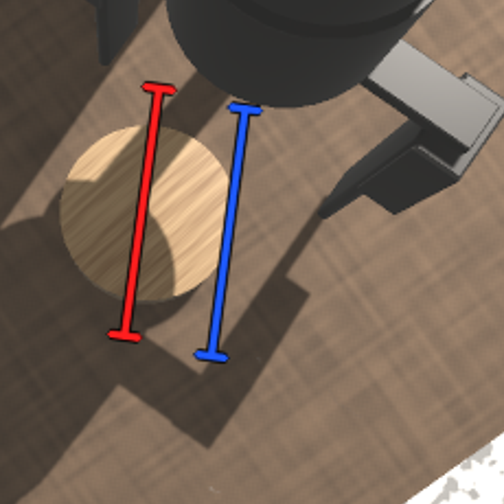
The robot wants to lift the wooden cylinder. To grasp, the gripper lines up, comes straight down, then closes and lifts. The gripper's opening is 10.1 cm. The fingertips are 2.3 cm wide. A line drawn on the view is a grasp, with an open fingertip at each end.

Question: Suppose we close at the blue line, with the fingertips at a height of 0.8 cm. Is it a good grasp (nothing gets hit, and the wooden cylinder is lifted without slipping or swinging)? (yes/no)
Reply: no
